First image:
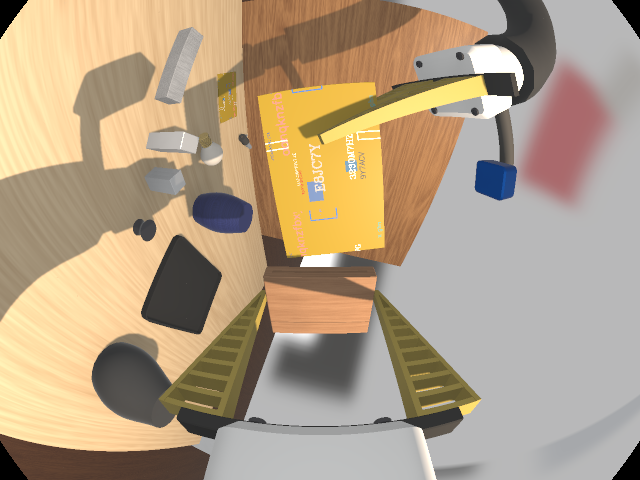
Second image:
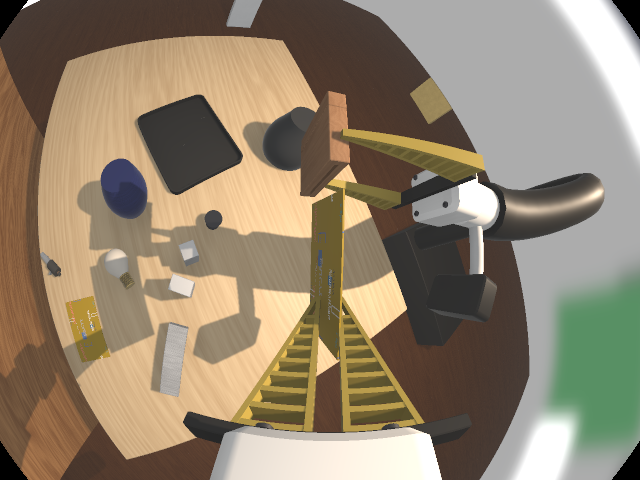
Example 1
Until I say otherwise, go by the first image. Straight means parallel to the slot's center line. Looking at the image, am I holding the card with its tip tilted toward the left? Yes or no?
No
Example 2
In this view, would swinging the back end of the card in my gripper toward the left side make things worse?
Yes
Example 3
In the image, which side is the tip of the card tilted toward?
Right
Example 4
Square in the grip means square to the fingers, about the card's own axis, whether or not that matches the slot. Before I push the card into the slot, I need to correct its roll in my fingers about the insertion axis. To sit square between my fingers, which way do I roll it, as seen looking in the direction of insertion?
Counterclockwise
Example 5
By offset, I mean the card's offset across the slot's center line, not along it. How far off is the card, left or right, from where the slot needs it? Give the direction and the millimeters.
8.7 mm right
